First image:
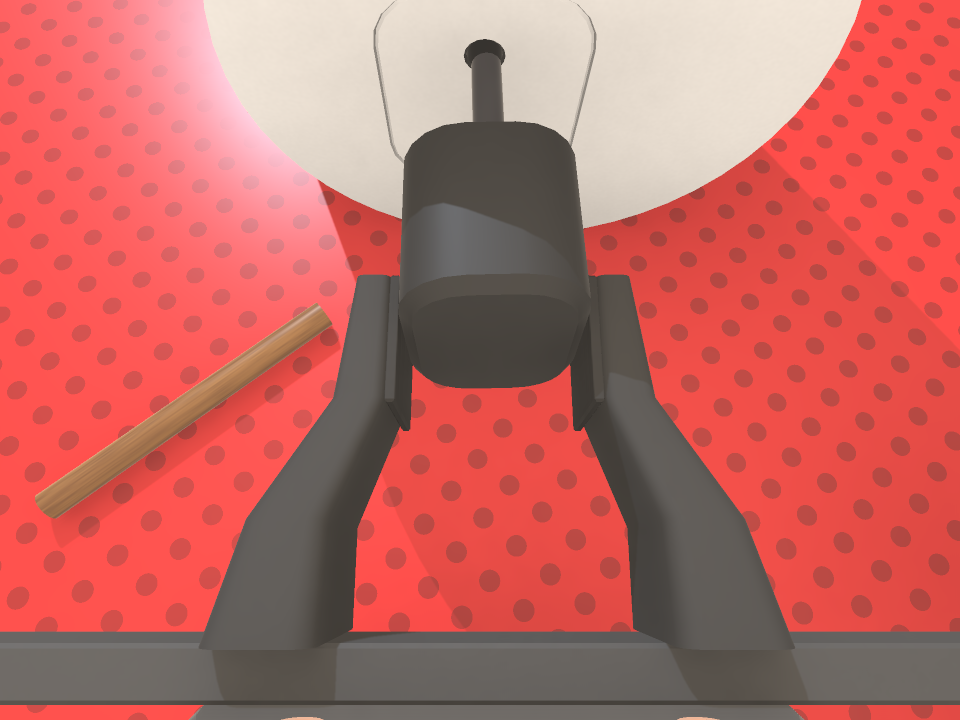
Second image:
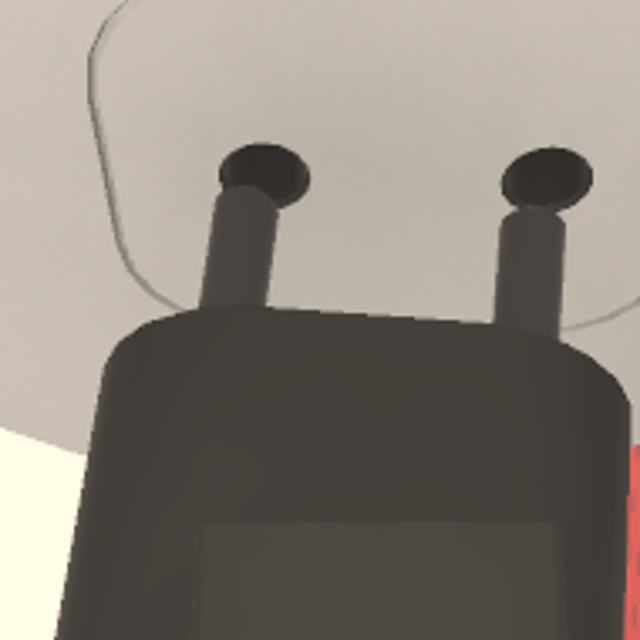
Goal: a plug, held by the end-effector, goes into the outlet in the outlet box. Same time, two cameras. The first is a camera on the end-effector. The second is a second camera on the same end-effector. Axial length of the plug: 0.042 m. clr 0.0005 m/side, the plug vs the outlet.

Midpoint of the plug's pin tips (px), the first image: (485, 113)
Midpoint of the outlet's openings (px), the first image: (482, 102)
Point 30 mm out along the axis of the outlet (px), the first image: (483, 266)
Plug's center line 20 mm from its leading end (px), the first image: (489, 215)
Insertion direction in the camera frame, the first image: [0.00, -0.95, 0.32]
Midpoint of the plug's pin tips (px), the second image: (389, 214)
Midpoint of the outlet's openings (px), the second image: (405, 179)
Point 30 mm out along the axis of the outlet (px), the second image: (409, 579)
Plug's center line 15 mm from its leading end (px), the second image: (369, 404)
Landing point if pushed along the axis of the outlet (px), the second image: (389, 174)
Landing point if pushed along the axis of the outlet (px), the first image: (485, 97)
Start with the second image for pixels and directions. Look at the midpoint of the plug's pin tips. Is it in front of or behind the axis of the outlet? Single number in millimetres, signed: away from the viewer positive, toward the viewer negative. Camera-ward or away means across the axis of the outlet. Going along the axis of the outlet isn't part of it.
-0.5
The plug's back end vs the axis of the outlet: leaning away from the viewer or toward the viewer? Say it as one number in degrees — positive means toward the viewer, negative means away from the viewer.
1
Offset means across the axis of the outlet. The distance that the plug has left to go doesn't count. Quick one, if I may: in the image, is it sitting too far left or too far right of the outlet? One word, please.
left
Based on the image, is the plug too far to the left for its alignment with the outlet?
Yes
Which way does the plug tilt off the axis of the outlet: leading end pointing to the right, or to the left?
Right
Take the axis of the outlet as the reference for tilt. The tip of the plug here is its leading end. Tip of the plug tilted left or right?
Right
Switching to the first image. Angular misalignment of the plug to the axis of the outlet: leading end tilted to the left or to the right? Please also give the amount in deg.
Left, 1 degree
